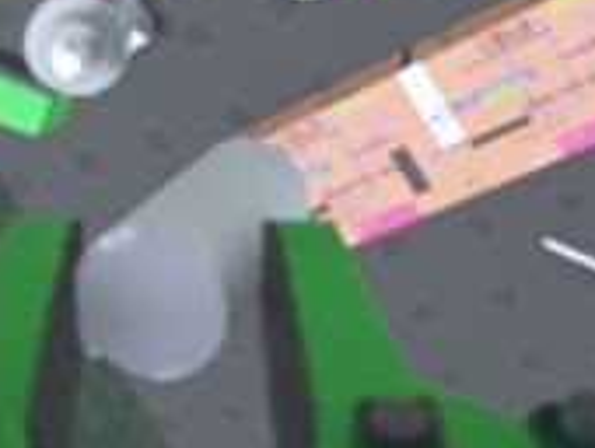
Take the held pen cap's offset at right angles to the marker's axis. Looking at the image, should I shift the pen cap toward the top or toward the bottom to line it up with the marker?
Shift it toward the top of the image.

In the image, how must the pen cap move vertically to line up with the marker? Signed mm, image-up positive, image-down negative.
+14.9 mm

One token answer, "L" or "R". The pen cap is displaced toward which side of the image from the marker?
R

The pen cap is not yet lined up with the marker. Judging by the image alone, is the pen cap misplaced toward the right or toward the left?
Toward the right

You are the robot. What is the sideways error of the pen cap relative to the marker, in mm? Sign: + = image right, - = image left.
+24.9 mm

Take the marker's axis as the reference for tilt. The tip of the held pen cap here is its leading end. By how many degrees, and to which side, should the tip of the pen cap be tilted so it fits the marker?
20° to the left

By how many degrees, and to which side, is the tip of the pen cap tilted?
20° to the right
